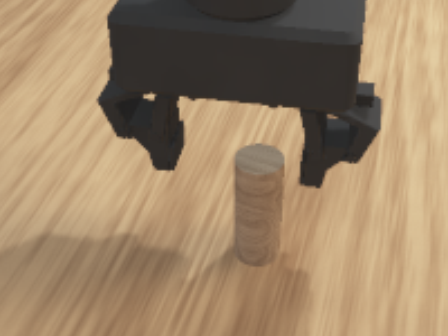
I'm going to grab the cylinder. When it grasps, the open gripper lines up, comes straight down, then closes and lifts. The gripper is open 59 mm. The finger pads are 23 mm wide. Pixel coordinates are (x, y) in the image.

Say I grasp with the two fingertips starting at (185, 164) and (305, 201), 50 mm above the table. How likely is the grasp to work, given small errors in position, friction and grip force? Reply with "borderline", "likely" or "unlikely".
likely
